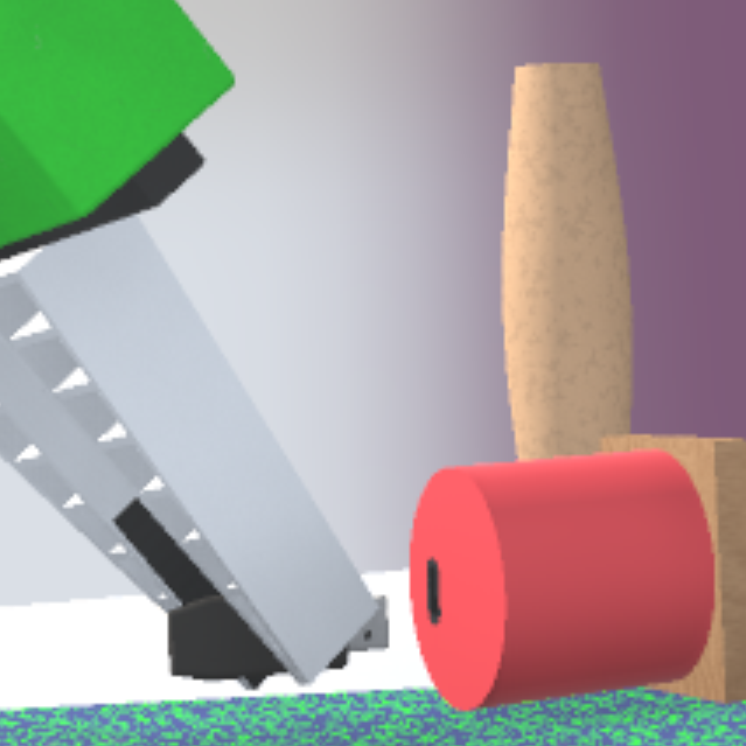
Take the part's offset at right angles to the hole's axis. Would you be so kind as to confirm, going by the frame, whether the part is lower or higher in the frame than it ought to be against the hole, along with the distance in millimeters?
Lower, 4.0 mm
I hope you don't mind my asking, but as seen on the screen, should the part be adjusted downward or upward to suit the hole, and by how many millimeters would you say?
Upward, 4.0 mm
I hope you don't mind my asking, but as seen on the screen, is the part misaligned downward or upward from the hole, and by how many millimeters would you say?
Downward, 4.0 mm
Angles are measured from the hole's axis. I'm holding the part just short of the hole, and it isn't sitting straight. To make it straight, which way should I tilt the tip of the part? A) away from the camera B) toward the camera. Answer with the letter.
A
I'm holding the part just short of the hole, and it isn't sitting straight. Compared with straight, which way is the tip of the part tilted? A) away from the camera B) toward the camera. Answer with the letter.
B
